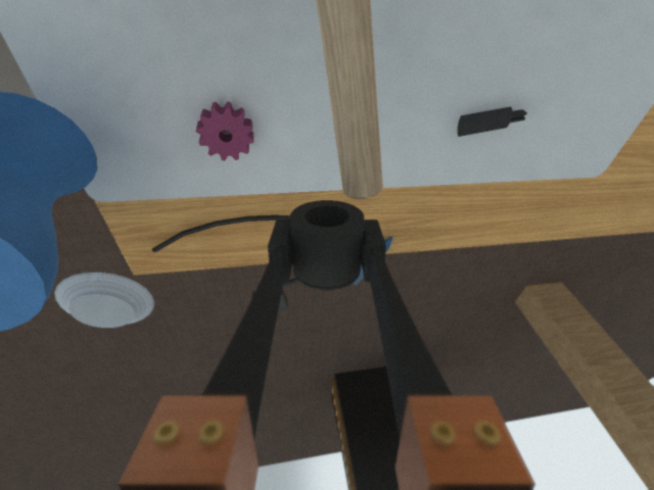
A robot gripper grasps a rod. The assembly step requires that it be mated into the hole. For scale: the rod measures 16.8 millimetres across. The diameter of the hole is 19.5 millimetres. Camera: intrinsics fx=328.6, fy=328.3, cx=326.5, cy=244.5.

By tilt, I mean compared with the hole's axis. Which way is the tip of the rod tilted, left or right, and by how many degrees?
Right, 9 degrees

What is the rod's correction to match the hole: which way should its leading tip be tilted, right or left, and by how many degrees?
Left, 9 degrees

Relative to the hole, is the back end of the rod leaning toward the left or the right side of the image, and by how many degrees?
Toward the left side, 9 degrees

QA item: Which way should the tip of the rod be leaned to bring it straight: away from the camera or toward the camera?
The tip should be leaned 2° toward the camera.

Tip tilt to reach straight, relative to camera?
2° toward the camera.

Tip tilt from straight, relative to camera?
2° away from the camera.

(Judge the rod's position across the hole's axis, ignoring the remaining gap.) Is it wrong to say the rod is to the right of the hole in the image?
No

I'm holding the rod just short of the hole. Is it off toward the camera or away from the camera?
It's off away from the camera.

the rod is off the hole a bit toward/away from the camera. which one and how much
away, 3.5 mm

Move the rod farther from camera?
No
